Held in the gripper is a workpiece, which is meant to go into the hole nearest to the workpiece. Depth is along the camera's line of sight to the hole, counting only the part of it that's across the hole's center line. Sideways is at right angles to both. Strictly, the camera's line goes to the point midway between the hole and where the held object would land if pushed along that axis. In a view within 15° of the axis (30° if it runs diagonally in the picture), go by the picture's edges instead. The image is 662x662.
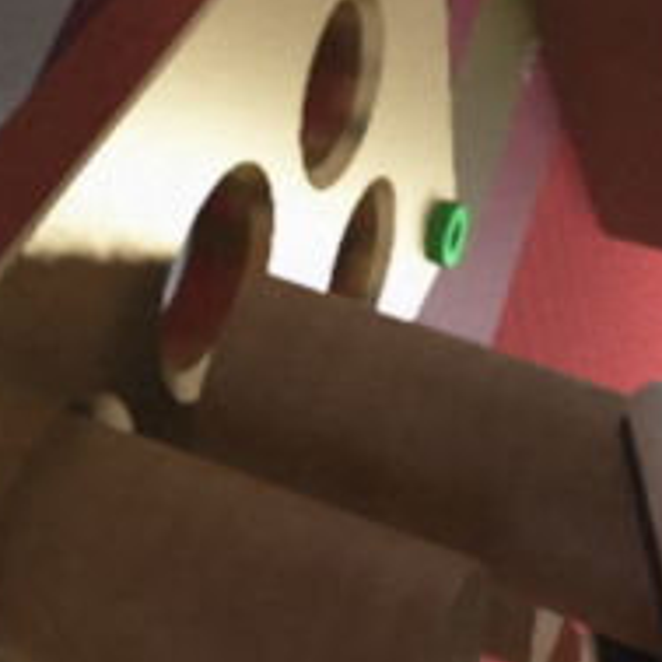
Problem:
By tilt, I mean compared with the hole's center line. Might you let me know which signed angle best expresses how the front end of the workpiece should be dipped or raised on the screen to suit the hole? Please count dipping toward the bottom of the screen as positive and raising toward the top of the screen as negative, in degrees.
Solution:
+2°
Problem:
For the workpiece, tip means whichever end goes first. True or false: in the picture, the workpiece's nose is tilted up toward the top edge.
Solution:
True
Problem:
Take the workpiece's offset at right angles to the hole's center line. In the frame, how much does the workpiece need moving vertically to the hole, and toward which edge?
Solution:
5.3 mm, toward the top edge
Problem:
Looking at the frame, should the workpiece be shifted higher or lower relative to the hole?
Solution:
Higher
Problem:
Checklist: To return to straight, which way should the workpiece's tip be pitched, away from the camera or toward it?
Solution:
The tip should be pitched 5° away from the camera.
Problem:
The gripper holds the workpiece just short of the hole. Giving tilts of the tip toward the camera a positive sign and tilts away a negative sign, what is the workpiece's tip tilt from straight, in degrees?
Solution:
+5°
